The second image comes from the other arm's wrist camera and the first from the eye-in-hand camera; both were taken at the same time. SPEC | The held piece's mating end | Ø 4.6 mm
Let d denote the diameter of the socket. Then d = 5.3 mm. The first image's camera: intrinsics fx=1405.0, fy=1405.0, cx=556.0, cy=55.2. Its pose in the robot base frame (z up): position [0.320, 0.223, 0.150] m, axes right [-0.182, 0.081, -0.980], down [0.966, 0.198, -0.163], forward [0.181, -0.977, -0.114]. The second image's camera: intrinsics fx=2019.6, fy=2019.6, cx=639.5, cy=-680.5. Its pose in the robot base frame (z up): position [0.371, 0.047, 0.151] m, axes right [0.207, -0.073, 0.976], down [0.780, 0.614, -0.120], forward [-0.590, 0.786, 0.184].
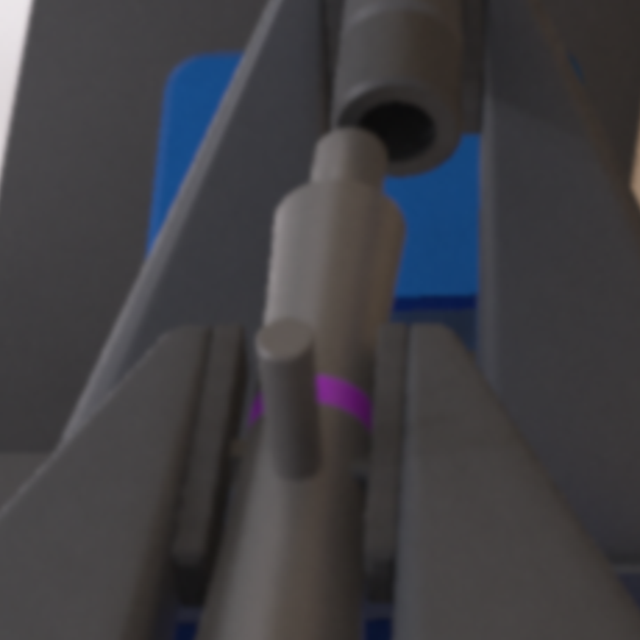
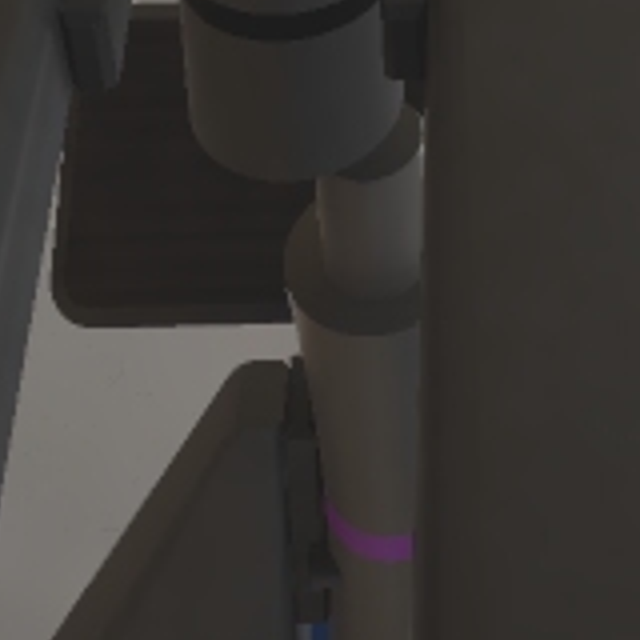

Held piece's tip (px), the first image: (351, 154)
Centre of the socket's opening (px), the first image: (396, 132)
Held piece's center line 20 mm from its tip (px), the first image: (316, 397)
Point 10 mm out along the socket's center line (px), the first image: (390, 238)
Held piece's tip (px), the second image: (369, 136)
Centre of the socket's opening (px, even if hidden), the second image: (298, 100)
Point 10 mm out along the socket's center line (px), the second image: (307, 266)
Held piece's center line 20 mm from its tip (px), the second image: (394, 449)
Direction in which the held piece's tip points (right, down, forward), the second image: [0.00, -0.89, -0.45]
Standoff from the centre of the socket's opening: 1.1 mm
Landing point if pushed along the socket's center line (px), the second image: (368, 117)
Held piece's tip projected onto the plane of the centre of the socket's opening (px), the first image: (352, 143)
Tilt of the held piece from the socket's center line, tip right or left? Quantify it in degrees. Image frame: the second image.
2° left
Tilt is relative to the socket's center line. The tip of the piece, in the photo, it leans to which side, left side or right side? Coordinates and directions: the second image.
left
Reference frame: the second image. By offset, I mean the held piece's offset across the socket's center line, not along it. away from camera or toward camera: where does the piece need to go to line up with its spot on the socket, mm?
away from camera, 1.3 mm
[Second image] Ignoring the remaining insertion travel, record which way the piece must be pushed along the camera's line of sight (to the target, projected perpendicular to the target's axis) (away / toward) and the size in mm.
Away, 1.3 mm
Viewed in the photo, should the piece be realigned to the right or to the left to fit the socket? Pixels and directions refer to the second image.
Left
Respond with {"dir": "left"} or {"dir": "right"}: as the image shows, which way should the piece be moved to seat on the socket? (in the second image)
{"dir": "left"}
